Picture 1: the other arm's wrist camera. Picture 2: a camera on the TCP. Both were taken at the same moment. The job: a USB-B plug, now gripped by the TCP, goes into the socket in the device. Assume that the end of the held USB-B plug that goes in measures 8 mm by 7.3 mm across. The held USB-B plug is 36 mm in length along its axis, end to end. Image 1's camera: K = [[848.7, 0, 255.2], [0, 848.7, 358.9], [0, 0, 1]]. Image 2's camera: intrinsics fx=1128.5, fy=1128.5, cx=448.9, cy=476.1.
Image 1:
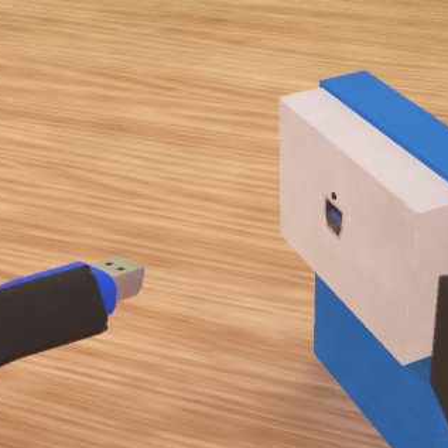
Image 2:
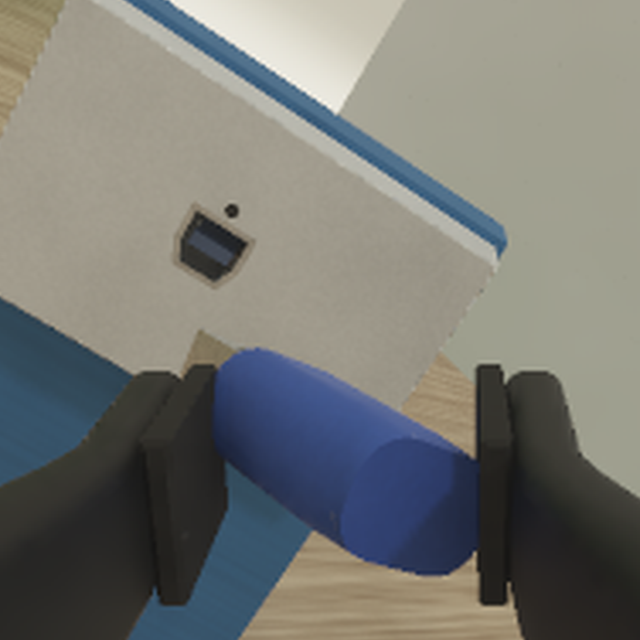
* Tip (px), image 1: (130, 276)
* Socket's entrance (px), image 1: (333, 218)
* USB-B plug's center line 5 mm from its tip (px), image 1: (115, 280)
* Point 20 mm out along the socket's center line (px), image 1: (265, 237)
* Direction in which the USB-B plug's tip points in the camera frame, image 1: [0.55, -0.30, 0.78]
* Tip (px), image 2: (219, 376)
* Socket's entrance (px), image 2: (209, 249)
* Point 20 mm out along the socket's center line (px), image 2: (179, 282)
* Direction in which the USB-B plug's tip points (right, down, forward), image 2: [-0.56, -0.34, 0.75]
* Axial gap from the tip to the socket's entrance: 59.2 mm
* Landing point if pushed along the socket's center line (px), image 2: (295, 246)
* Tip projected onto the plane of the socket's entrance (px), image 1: (354, 212)
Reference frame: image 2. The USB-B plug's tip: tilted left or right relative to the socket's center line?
Left
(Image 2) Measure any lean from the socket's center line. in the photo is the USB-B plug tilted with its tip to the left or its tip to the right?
left
